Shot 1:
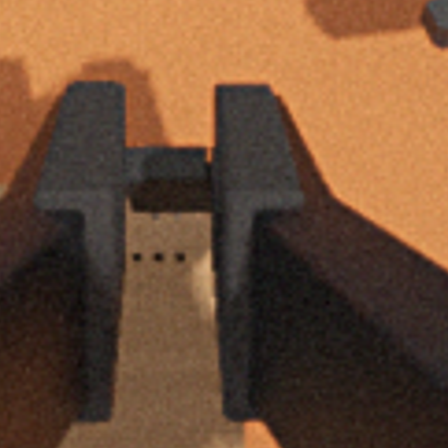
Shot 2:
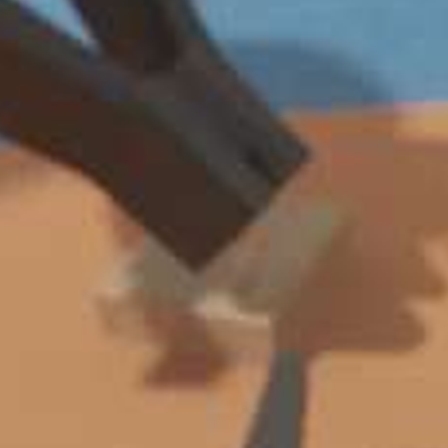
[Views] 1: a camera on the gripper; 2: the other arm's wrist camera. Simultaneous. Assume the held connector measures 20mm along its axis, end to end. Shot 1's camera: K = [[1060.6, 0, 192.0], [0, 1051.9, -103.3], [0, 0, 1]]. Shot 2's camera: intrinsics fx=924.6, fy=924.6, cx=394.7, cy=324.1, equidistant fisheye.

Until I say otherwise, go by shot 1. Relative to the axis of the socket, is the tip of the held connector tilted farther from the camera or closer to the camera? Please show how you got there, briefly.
Tip at (177, 216)
20 mm back along its center line: (164, 161)
If it were straight, that would be at (181, 146)
The difference has a component of 15.5 px closer to the camera
At about 9.49 px/mm, that's 15.5 / 9.49 = 1.6 mm
Its top leans asin(1.6 / 20) = 5° that way, so its tip points farther from the camera
Final answer: farther
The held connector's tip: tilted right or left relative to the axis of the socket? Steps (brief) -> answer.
Tip at (177, 216)
20 mm back along its center line: (164, 161)
If it were straight, that would be at (181, 146)
The difference has a component of 16.4 px left
At about 10.07 px/mm, that's 16.4 / 10.07 = 1.6 mm
Its top leans asin(1.6 / 20) = 5° that way, so its tip points right
Final answer: right
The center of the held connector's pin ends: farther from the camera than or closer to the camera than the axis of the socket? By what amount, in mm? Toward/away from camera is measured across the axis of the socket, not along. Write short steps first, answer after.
Shot 1: tip at (177, 216), socket at (159, 257)
Shot 2: tip at (250, 260), socket at (246, 284)
Let g be the gap along the axis, d the offset away from shot 1's camera, and s the offset to the right in shot 1
s ≈ 1.9 mm
In shot 1 it looks 4.6 mm out along the axis: 0.3 g + 0.95 d - 0.02 s = 4.6
In shot 2 it looks 4.1 mm out along the axis: 0.83 g - 0.29 d - 0.47 s = 4.1
Solving: g = 7.0 mm, d = 2.7 mm
Final answer: farther, 2.7 mm
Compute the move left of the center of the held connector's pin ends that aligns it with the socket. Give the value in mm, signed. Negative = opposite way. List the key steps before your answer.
Tip at (177, 216), socket at (159, 257)
Gap along the axis ≈ 7.0 mm
Pushed straight in, it lands at (175, 236)
Its miss has a component of 15.9 px right
Scale that way ≈ 8.38 px/mm
Offset = 15.9 / 8.38 = 1.9 mm
Final answer: 1.9
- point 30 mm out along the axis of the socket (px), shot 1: (161, 159)
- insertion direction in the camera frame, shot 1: [-0.03, 0.59, 0.80]
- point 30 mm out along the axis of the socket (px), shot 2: (227, 136)
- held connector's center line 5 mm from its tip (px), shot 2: (246, 234)
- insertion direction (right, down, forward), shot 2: [0.02, 0.80, 0.60]
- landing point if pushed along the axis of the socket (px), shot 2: (254, 292)
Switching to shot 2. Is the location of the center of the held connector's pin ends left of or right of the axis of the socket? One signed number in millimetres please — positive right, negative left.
1.3
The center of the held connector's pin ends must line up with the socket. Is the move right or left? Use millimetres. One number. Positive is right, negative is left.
-1.3
